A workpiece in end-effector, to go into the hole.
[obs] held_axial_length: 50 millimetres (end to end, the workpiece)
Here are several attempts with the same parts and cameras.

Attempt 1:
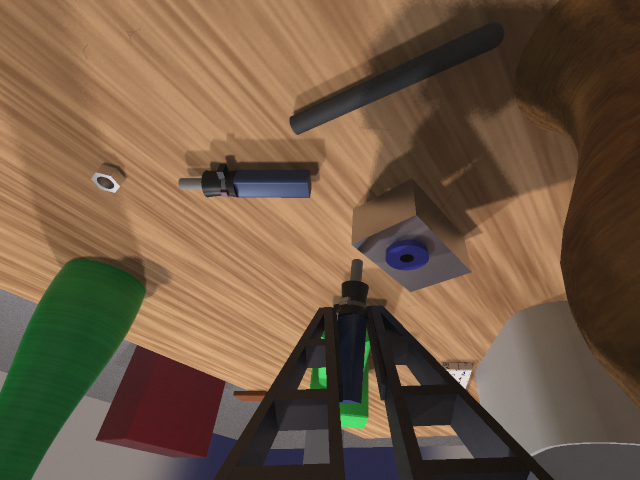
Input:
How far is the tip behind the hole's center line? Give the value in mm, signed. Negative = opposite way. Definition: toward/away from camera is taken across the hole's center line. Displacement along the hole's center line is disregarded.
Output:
1.1
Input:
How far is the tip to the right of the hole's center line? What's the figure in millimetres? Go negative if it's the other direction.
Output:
-19.0
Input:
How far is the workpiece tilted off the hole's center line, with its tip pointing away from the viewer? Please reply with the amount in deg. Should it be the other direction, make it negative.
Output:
-7

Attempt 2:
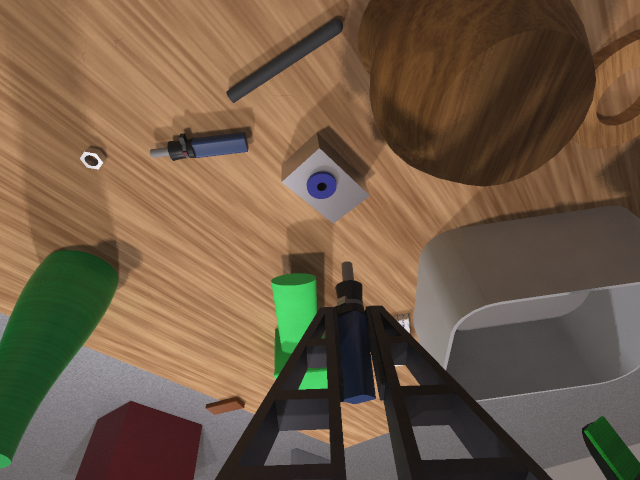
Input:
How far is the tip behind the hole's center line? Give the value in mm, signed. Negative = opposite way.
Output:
-3.6
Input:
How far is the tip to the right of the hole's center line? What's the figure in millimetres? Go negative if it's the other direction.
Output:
5.1
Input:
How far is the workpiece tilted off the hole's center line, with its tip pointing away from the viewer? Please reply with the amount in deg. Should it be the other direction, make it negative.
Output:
-9

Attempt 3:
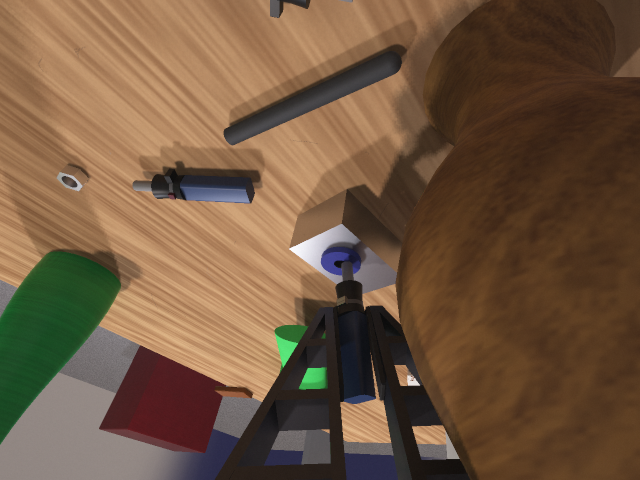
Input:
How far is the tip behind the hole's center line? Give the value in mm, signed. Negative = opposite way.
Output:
-1.4
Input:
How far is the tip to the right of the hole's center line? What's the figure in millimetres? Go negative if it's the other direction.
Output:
2.5
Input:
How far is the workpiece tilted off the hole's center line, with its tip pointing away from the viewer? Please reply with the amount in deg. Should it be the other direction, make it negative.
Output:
0

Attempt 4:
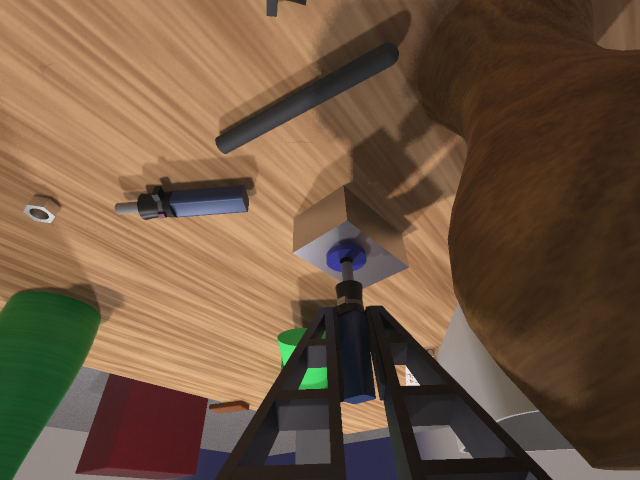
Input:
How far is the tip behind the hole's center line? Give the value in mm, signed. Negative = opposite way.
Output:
0.0
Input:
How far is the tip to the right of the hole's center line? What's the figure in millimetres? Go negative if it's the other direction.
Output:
0.0
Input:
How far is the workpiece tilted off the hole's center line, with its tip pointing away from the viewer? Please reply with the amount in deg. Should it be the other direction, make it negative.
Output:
0

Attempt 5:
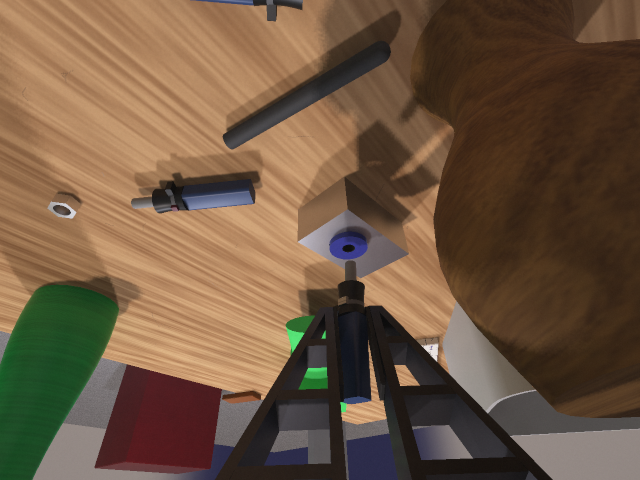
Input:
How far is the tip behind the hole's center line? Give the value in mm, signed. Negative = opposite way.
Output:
-4.0
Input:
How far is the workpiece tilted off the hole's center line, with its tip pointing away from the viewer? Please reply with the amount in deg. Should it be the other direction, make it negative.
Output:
-1

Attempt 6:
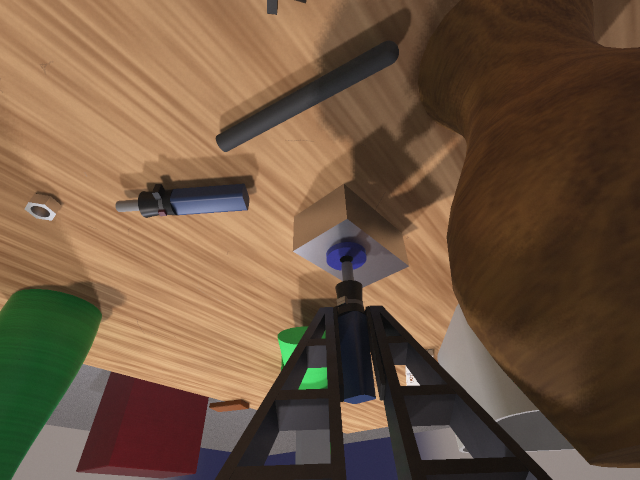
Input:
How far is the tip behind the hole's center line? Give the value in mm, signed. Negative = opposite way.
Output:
0.2
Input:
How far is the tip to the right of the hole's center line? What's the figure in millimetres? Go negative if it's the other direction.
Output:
0.0
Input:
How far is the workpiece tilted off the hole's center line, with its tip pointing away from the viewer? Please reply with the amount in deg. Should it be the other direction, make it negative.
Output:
0

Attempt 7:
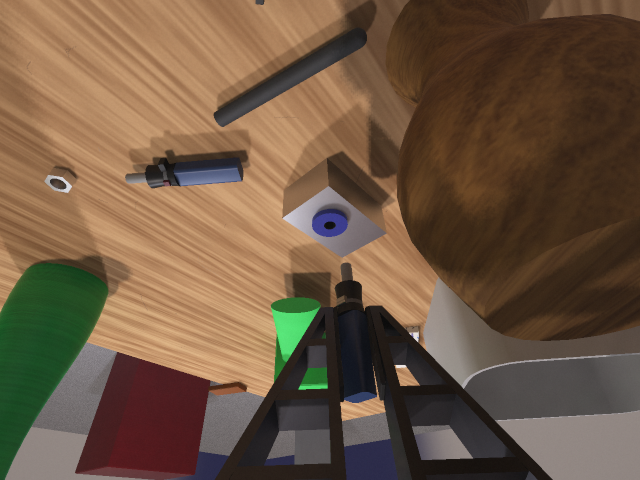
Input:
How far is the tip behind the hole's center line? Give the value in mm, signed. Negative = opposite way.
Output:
-3.0
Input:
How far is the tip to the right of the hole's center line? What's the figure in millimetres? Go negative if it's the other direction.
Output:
5.5
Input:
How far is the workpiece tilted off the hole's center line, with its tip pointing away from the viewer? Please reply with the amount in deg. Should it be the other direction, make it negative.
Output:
2

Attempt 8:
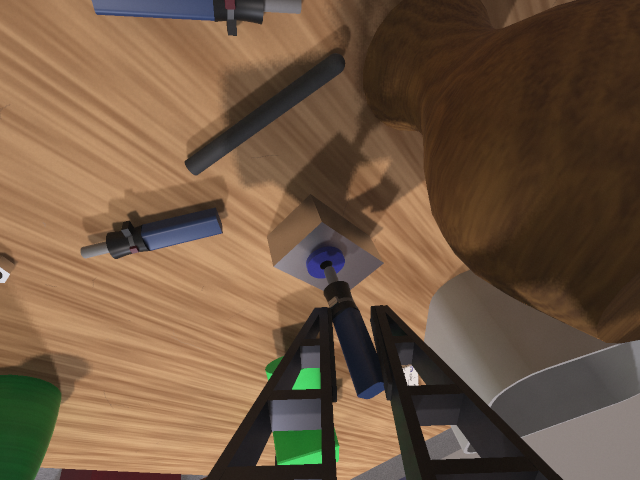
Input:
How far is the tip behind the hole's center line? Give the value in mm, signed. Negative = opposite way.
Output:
-1.4
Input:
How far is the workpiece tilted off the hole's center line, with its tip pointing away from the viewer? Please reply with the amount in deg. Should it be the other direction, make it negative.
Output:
0
